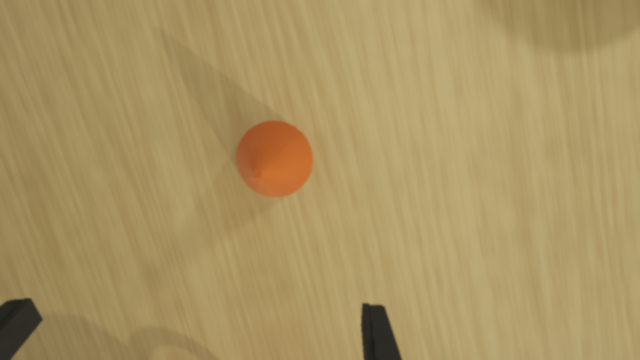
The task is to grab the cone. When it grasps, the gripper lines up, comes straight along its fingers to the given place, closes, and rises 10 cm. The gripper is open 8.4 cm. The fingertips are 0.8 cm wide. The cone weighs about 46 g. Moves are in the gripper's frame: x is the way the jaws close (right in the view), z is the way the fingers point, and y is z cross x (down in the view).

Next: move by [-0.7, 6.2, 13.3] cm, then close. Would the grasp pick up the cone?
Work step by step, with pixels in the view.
Open fingertips: [204, 210] and [333, 211]
Their height above the table: 2.5 cm
Way in: clear.
Between the pads: nothing. They close 1.3 cm to the side of it.
Answer: No

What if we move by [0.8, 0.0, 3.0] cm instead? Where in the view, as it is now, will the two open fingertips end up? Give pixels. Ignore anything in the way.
[122, 236] and [378, 238]

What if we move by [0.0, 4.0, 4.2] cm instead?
[145, 293] and [350, 296]

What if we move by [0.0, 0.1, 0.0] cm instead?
[39, 309] and [361, 314]

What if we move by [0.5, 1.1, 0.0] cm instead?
[70, 335] and [377, 341]

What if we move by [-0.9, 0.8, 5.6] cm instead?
[119, 210] and [328, 211]

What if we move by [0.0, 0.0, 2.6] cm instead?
[93, 243] and [355, 246]

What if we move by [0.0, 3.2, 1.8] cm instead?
[109, 332] and [353, 337]

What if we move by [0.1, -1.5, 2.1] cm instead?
[72, 215] and [363, 217]
